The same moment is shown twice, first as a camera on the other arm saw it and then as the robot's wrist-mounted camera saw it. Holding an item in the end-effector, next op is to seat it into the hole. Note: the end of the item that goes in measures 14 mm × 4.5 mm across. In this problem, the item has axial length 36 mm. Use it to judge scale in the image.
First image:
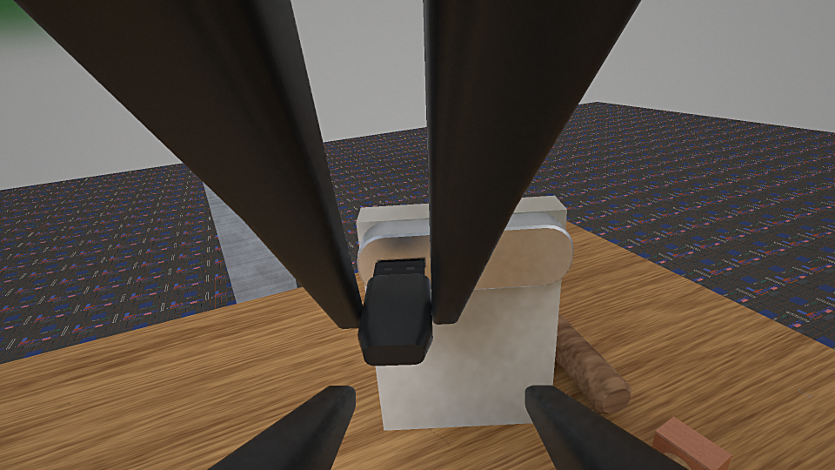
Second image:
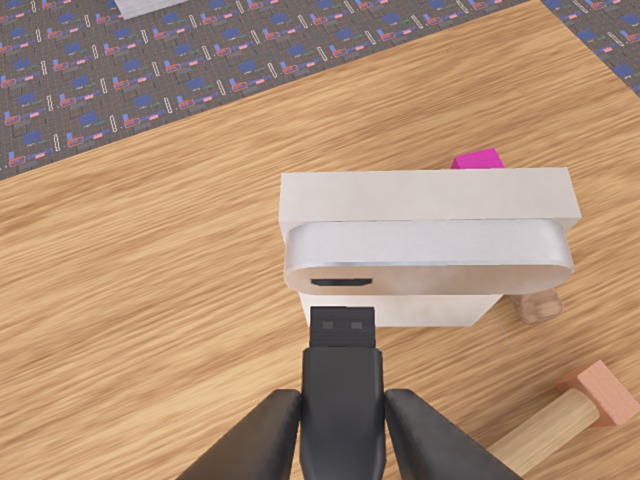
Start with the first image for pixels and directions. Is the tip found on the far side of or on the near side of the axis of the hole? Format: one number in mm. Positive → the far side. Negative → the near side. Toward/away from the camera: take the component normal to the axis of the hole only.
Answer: -3.5
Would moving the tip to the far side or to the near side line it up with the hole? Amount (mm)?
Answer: 3.5 mm to the far side
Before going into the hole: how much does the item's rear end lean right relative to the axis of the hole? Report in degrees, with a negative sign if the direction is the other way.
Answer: 0
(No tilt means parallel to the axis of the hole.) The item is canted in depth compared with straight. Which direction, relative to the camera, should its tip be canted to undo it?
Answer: Away from the camera
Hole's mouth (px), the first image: (401, 266)
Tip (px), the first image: (400, 267)
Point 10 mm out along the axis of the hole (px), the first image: (400, 282)
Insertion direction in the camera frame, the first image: [0.00, -0.41, 0.91]
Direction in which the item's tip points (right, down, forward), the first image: [0.00, -0.45, 0.89]
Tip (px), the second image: (342, 308)
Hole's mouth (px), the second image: (341, 282)
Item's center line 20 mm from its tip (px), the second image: (342, 404)
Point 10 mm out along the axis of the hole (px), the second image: (341, 323)
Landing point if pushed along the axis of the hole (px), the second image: (341, 276)
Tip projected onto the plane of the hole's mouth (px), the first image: (401, 255)
